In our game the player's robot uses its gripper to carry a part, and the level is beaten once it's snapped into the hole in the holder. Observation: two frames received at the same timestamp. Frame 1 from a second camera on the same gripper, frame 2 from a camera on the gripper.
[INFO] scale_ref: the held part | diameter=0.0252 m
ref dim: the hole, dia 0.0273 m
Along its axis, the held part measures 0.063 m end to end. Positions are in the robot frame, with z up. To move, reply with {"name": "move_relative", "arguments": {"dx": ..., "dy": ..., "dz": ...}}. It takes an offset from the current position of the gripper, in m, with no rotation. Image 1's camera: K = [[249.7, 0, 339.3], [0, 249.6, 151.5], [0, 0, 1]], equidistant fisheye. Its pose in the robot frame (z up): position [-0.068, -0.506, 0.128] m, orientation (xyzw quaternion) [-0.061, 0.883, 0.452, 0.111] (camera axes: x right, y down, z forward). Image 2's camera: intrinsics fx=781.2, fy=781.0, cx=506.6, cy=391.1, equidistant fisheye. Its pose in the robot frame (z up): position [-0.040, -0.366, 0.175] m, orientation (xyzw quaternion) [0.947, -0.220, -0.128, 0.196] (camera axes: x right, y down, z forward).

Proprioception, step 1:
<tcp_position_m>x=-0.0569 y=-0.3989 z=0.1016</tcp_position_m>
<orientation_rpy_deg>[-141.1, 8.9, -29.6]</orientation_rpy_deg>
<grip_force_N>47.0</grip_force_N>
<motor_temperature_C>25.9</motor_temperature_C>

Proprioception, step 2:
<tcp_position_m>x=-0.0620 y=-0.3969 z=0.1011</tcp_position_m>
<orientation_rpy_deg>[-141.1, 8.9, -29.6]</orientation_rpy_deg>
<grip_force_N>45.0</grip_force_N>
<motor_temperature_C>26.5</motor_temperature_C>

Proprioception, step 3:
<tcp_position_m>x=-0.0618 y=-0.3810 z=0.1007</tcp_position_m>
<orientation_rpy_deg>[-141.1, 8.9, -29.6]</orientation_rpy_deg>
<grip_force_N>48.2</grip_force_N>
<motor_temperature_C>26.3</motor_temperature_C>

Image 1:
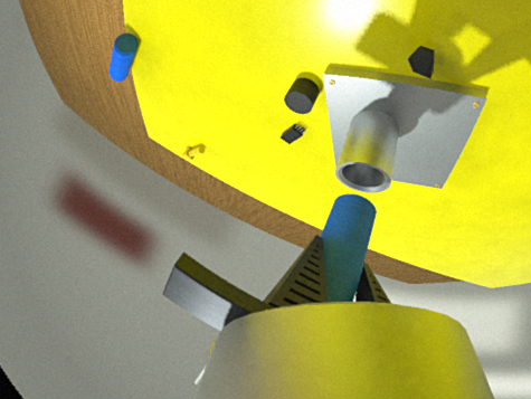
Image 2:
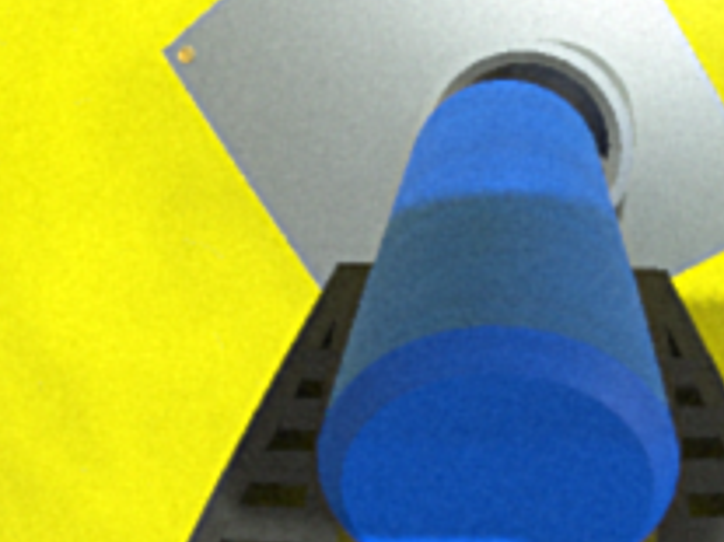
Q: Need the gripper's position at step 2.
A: x=-0.0620 y=-0.3969 z=0.1011
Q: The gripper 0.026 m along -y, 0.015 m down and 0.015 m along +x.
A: {"name": "move_relative", "arguments": {"dx": 0.0150, "dy": -0.0260, "dz": -0.0150}}
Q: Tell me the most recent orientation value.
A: [-141.1, 8.9, -29.6]
